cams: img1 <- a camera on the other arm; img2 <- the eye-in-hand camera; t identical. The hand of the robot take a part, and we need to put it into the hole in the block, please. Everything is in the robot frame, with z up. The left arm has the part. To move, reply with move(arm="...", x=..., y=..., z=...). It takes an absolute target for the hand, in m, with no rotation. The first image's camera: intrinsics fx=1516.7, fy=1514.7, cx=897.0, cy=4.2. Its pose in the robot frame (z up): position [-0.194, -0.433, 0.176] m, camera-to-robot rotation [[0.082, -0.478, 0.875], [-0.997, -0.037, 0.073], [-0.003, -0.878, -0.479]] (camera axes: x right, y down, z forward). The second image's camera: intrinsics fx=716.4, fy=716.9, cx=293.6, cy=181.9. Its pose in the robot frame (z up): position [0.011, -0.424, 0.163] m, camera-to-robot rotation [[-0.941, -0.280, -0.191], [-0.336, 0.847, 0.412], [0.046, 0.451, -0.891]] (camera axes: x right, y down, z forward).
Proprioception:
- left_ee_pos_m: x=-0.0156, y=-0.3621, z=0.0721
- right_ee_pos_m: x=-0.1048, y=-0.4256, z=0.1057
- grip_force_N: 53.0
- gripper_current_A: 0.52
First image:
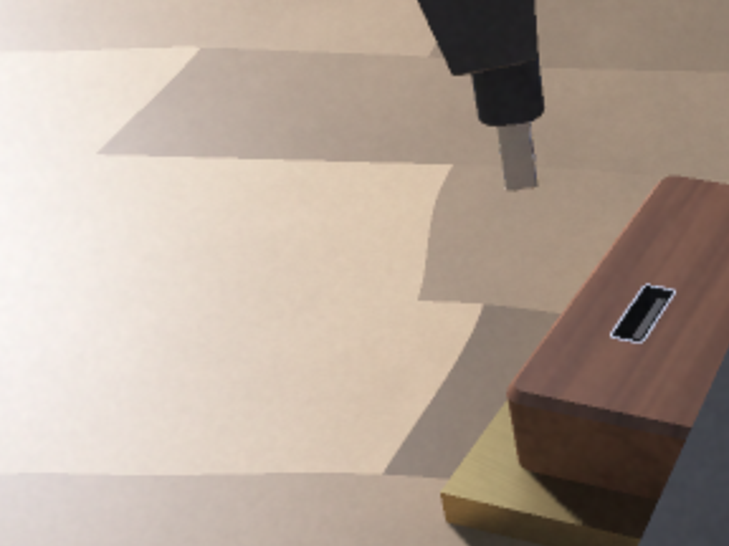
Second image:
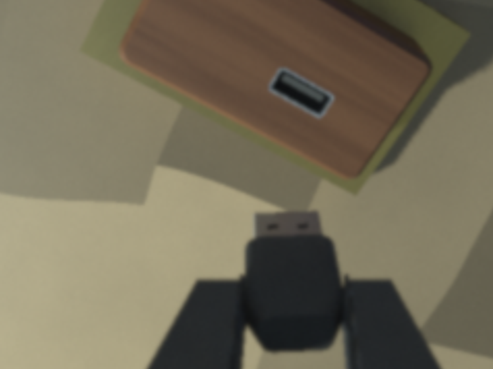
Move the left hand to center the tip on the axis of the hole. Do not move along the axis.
move(arm="left", x=-0.0144, y=-0.3779, z=0.0721)
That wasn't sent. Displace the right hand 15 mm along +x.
move(arm="right", x=-0.0898, y=-0.4256, z=0.1057)
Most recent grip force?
53.0 N
